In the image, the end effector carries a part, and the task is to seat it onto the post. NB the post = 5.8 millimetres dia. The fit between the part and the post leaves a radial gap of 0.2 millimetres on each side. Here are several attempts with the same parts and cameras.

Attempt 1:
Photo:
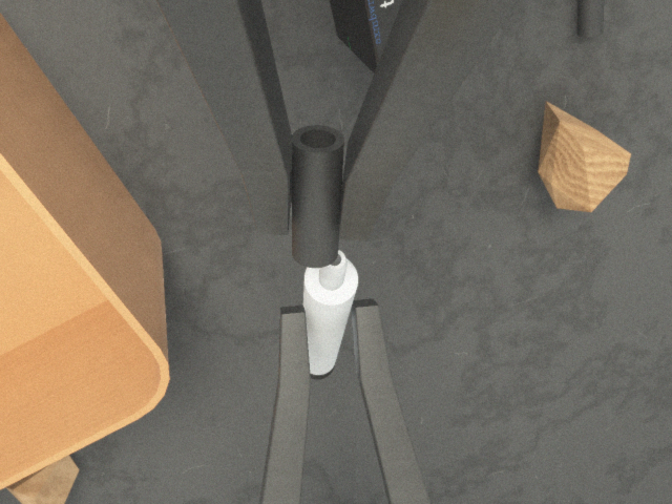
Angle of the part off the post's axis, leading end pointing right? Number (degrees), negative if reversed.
4
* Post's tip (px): [334, 259]

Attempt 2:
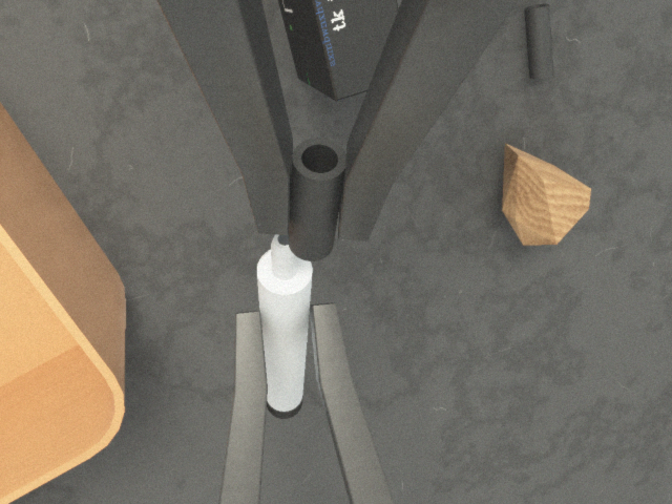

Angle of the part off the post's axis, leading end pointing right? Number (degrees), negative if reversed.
-1
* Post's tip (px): [284, 239]

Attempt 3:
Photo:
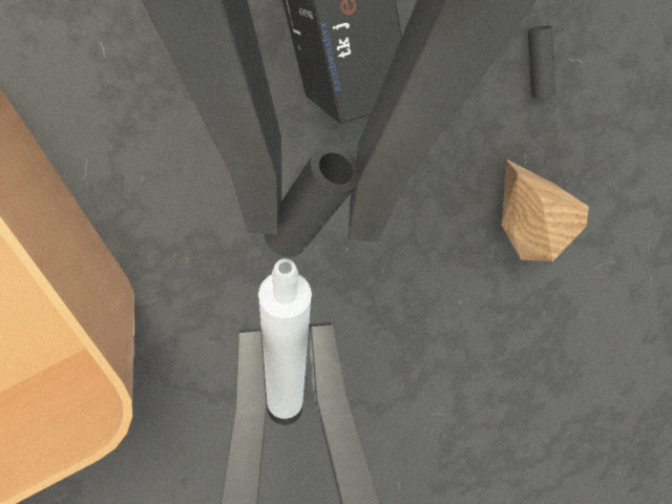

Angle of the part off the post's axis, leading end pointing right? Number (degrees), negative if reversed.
-19
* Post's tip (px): [285, 268]

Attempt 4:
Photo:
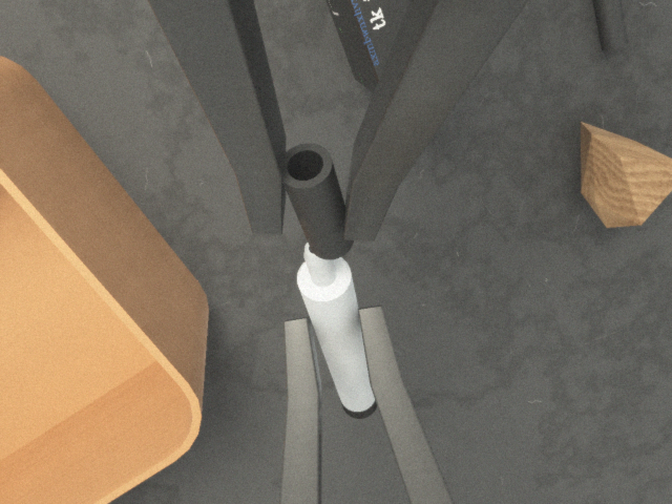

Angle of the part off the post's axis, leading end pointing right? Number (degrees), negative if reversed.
3
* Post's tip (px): [315, 247]

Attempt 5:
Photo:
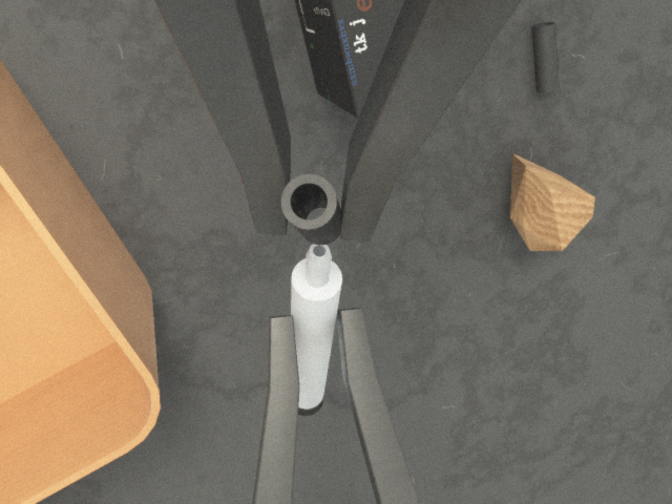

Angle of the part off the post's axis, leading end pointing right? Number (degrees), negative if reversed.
5
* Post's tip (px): [319, 251]

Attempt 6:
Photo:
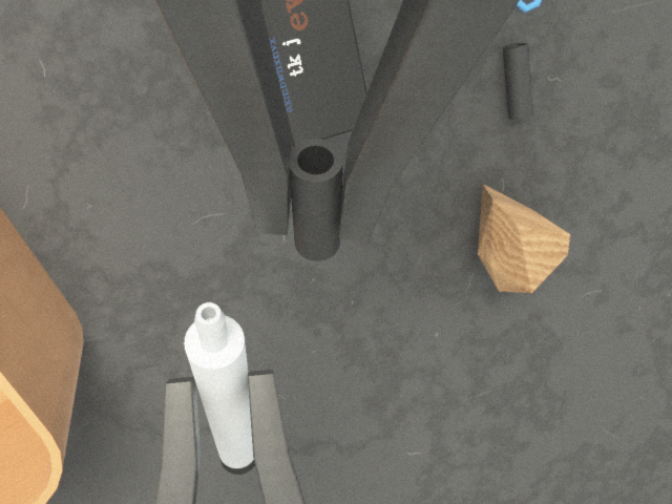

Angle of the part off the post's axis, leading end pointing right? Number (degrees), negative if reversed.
3
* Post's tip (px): [208, 313]

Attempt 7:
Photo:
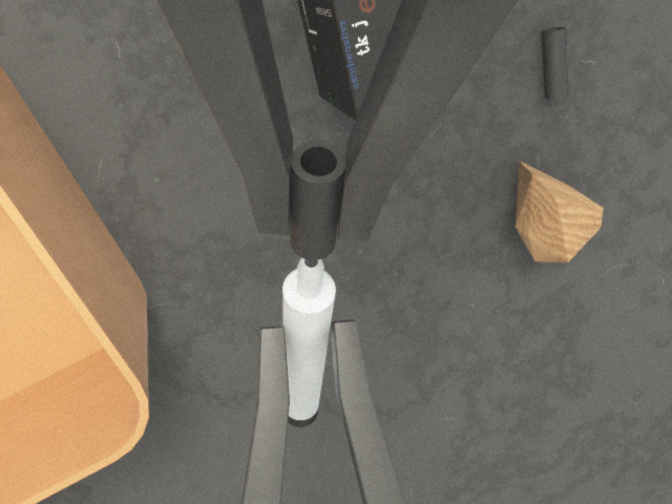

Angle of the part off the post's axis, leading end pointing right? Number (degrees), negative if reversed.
0
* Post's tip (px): [311, 261]

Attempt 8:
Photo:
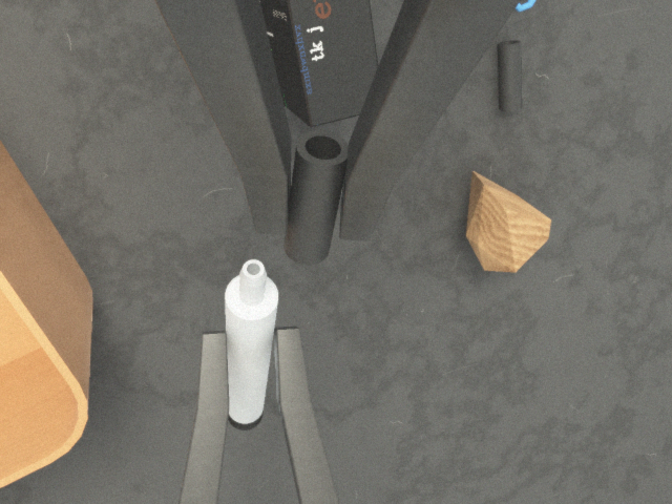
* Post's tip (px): [253, 269]
